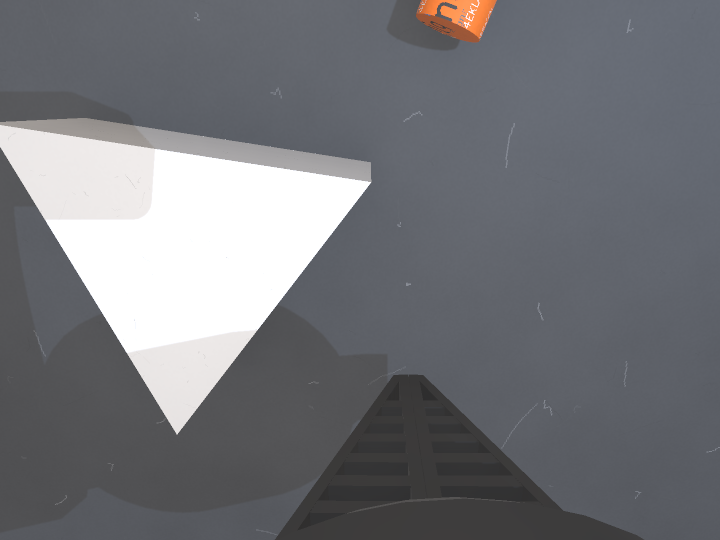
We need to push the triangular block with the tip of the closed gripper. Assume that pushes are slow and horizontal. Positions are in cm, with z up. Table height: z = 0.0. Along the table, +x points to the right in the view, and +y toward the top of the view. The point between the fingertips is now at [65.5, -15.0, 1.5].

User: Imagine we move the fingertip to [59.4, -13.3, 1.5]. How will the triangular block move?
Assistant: It slides, and turns clockwise by about 30° (seen from above).

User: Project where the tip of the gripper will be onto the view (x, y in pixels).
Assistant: [194, 343]

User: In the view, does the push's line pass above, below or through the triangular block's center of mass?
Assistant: Below it

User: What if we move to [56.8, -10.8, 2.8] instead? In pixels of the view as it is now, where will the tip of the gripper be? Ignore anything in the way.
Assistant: [54, 274]
